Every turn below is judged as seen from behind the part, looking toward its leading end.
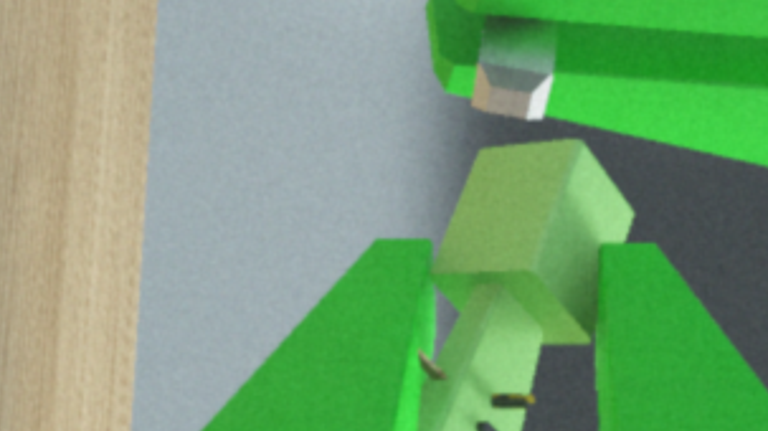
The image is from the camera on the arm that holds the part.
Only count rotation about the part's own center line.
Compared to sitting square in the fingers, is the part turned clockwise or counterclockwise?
counterclockwise
